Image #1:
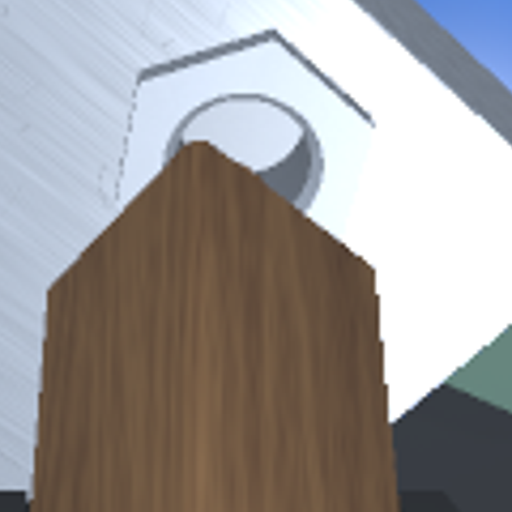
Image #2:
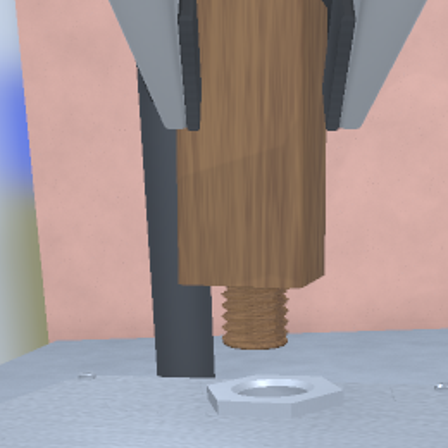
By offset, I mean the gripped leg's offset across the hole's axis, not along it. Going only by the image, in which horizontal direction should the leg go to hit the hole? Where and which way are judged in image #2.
Rightward
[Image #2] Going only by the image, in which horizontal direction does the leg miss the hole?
Leftward
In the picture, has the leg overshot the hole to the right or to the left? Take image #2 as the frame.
It has overshot to the left.
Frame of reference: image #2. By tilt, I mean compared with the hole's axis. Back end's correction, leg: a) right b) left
b
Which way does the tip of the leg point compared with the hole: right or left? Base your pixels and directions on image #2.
Left
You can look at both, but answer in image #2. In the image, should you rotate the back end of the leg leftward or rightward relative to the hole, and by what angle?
Leftward, 2.0°
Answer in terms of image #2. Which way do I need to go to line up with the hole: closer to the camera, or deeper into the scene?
Deeper into the scene.
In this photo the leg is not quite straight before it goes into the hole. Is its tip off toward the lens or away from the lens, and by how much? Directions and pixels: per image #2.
Away from the lens, 3.7°
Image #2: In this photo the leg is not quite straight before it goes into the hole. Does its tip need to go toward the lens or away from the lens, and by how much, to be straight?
Toward the lens, 3.7°
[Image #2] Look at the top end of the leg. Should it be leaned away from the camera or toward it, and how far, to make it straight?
Away from the camera, 3.7 degrees
